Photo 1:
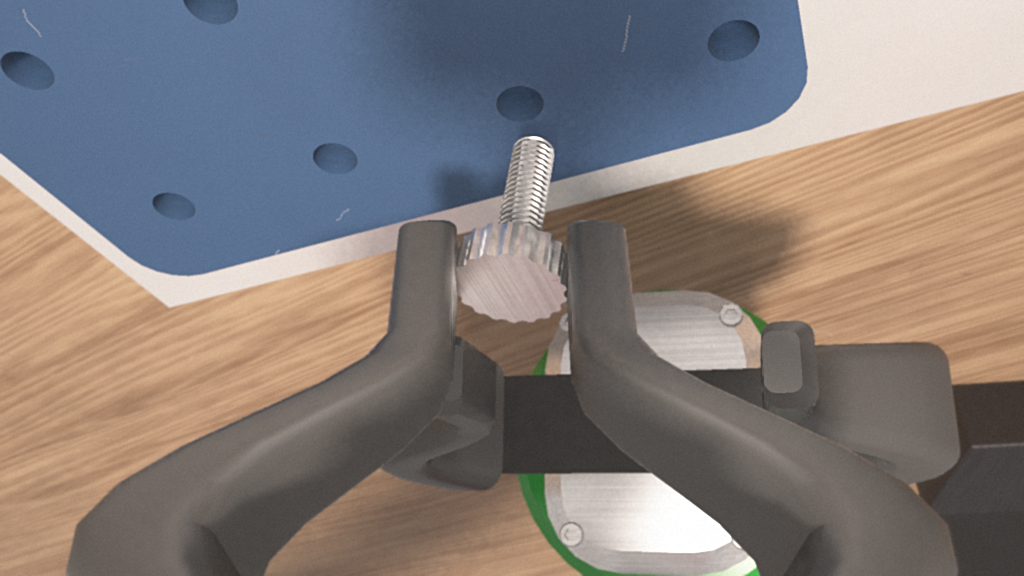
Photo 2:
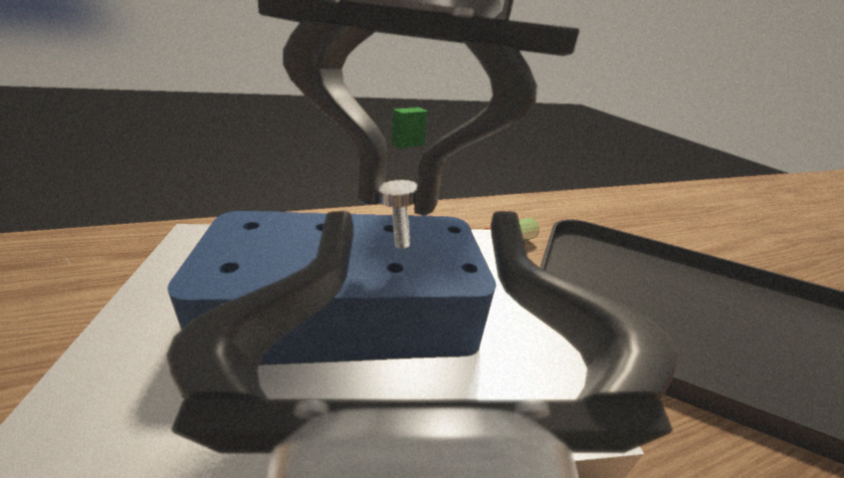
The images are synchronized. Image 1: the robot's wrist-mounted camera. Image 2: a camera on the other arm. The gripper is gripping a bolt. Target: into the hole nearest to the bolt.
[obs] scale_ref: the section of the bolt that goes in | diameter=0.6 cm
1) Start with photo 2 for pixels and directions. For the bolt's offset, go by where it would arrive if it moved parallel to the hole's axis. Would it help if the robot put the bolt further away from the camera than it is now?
No

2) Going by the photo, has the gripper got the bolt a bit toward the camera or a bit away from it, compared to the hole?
A bit away from the camera, 0.8 mm.

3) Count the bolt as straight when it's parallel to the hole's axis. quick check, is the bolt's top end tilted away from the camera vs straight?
yes

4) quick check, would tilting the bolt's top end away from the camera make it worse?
yes

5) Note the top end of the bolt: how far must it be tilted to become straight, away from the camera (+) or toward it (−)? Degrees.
-2°

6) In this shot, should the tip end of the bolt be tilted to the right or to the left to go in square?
It should be tilted to the left.

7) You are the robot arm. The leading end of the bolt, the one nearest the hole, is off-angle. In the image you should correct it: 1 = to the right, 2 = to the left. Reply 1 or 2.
2

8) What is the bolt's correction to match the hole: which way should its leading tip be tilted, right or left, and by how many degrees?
Left, 8 degrees

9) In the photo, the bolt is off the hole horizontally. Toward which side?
The right side

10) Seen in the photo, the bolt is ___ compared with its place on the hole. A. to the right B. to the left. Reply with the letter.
A

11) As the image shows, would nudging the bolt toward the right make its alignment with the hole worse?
Yes
